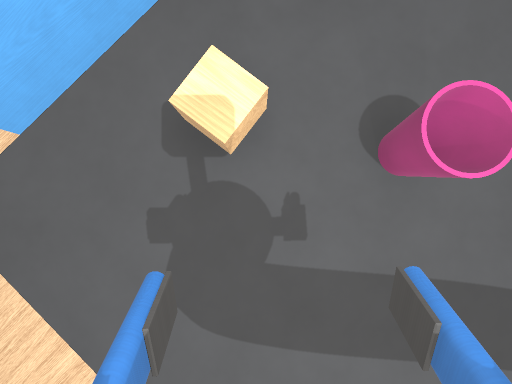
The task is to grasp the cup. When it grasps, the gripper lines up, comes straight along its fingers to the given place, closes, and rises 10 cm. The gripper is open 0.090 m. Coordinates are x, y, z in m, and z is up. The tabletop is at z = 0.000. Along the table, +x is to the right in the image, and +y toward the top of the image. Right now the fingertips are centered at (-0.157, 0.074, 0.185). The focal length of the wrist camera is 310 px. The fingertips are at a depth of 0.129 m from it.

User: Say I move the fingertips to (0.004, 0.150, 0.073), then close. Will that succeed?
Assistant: No
